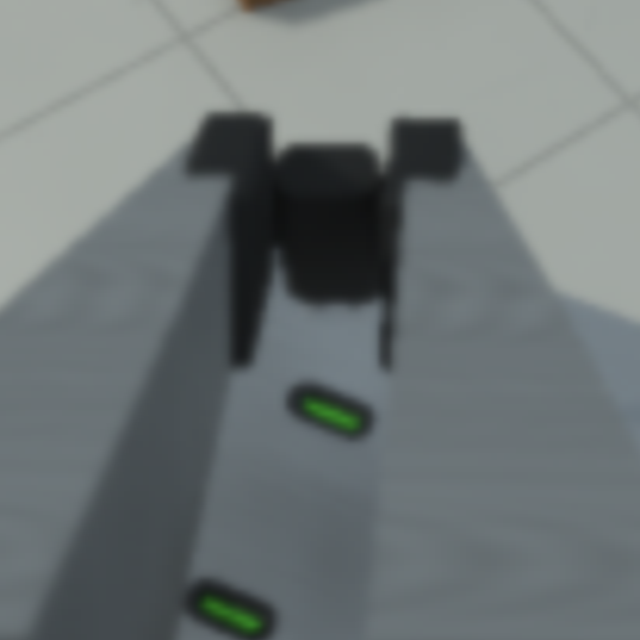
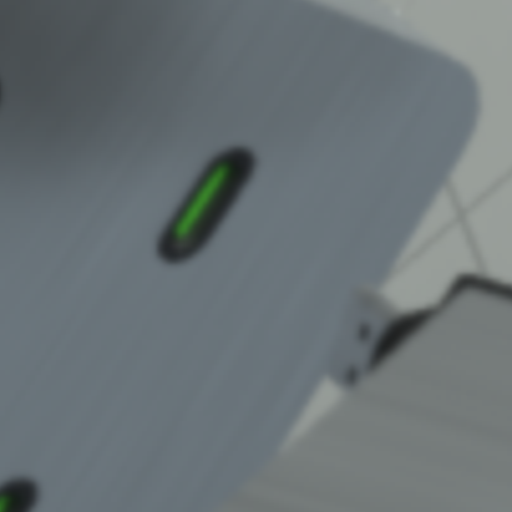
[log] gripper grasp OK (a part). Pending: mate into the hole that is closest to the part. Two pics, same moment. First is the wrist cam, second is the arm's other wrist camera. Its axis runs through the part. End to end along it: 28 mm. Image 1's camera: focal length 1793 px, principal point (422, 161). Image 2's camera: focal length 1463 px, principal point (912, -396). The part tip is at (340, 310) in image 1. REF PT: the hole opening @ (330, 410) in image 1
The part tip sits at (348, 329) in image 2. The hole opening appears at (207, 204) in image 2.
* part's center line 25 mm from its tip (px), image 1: (329, 185)
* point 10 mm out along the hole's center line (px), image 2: (263, 262)
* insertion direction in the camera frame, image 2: [-0.77, -0.25, 0.59]
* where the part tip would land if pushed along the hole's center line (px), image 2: (232, 211)
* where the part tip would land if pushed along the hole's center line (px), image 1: (341, 389)

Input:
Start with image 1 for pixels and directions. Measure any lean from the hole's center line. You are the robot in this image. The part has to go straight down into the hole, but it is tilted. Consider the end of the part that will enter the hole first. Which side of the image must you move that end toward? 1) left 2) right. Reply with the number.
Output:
1

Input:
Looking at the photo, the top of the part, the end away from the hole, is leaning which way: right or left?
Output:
left

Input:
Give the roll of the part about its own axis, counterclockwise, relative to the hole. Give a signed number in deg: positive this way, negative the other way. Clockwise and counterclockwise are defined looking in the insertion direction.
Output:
22

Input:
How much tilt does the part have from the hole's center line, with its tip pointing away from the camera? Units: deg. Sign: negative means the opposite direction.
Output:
-1

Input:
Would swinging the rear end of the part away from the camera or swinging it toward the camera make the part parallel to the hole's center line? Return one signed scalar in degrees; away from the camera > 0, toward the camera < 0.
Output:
-1

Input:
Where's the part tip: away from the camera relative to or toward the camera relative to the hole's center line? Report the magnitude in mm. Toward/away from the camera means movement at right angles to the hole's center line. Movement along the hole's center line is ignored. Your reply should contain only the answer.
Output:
away, 2.7 mm

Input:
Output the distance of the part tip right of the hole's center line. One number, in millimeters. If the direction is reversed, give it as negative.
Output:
1.4

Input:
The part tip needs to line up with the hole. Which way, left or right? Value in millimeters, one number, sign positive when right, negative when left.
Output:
-1.4

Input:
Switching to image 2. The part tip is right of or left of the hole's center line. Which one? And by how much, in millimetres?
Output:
right, 1.0 mm

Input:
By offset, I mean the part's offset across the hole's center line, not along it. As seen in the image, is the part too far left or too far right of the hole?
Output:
Too far right
